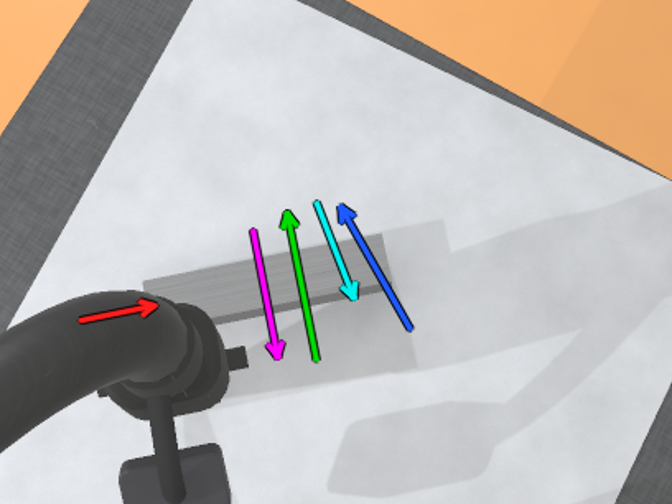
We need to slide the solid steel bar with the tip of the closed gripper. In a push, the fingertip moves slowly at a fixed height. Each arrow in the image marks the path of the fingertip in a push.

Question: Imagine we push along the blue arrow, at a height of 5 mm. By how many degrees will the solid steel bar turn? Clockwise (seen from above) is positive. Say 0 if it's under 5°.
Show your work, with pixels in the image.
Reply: The push goes from [410, 328] to [341, 207].
In the image, it goes mostly up.
The center of mass is at [268, 285].
The push's line passes right of the center of mass.
Pushing up, right of the center of mass, turns it counterclockwise.
Answer: -42
